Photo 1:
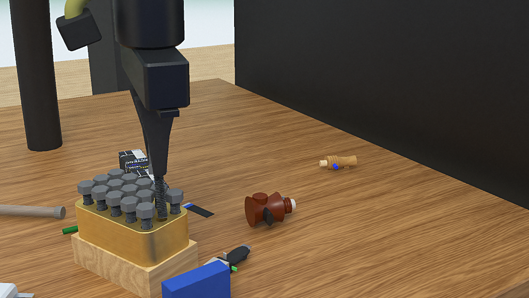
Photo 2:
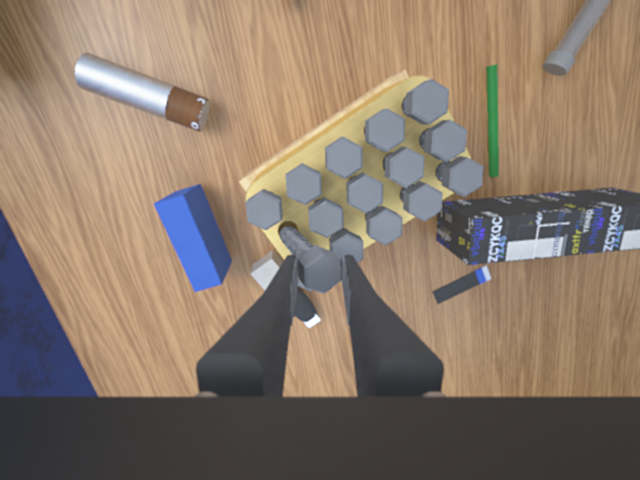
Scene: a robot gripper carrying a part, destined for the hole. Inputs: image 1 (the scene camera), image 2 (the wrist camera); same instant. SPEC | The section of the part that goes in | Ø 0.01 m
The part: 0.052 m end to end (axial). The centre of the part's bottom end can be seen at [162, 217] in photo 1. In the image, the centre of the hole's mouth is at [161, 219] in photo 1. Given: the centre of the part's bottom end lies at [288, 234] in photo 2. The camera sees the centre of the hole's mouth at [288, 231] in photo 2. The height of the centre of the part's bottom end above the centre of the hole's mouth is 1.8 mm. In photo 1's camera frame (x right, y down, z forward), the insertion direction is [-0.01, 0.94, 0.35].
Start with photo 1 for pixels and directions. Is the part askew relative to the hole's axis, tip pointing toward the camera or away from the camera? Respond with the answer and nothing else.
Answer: toward
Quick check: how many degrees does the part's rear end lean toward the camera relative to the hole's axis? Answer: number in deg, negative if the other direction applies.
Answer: -16
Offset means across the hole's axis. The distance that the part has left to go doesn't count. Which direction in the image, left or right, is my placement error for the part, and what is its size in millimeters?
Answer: Right, 1 mm
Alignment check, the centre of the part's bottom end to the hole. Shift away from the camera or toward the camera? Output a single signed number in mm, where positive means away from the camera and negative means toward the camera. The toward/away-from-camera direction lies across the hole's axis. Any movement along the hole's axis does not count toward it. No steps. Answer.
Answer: 0
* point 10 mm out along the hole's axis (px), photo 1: [160, 209]
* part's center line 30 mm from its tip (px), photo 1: [159, 186]
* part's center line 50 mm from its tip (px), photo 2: [322, 272]
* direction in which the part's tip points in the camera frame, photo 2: [-0.35, -0.31, 0.88]
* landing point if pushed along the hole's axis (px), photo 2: [288, 233]
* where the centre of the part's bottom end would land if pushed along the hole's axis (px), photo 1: [163, 218]
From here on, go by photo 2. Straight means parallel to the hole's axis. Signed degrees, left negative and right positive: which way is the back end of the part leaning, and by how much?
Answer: +16°
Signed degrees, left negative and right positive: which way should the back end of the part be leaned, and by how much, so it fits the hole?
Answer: -16°
